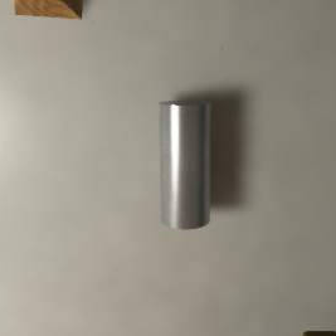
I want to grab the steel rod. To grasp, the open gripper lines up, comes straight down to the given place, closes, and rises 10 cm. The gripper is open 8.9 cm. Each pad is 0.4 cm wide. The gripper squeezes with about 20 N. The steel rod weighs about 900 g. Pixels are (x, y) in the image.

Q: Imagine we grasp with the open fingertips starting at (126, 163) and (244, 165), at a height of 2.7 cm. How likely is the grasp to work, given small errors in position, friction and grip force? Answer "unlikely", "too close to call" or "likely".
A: too close to call
